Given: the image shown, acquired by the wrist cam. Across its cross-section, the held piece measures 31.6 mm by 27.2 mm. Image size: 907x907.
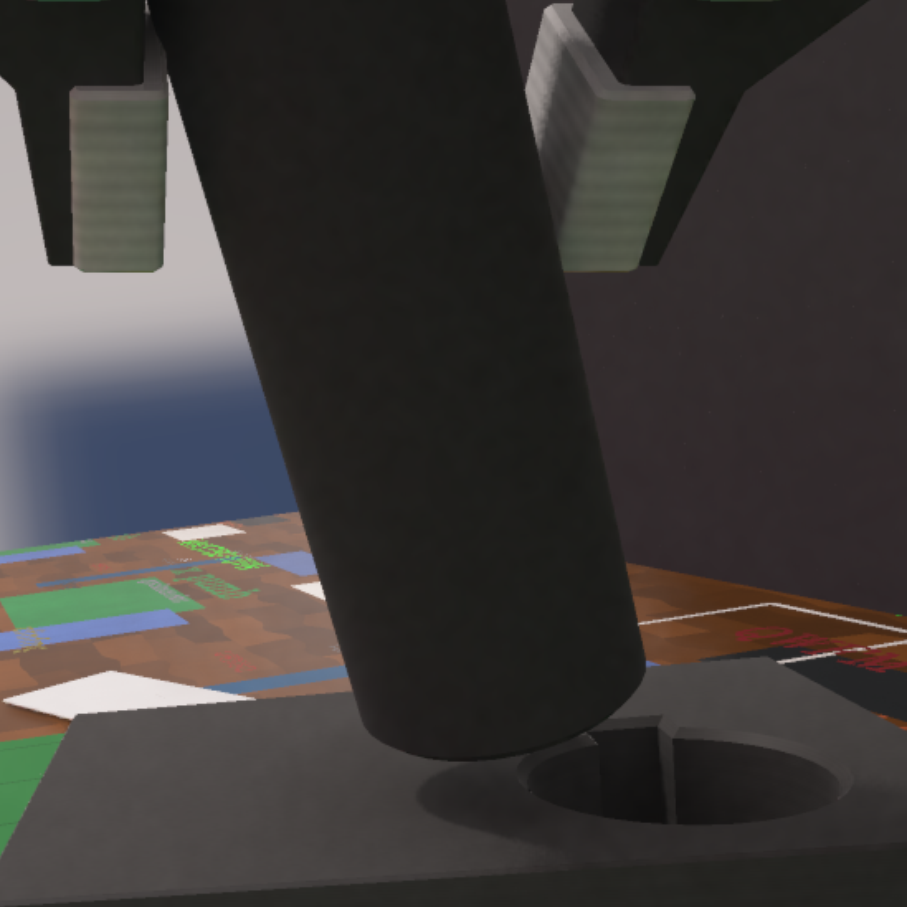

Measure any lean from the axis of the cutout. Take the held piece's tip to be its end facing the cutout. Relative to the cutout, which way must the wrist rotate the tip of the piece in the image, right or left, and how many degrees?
Left, 8.1 degrees
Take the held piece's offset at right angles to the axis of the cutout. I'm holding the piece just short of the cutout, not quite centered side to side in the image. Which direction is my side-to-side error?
Leftward.
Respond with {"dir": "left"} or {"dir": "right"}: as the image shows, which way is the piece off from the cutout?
{"dir": "left"}
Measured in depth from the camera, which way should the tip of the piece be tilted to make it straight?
Toward the camera
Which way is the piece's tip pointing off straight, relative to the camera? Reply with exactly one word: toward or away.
away
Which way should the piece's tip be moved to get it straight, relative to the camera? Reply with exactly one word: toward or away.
toward
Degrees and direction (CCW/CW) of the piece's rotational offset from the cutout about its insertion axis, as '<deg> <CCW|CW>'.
6.2 CCW
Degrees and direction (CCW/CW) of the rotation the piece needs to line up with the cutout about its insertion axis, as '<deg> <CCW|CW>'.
6.2 CW
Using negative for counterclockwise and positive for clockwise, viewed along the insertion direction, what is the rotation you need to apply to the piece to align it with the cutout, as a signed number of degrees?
+6.2°
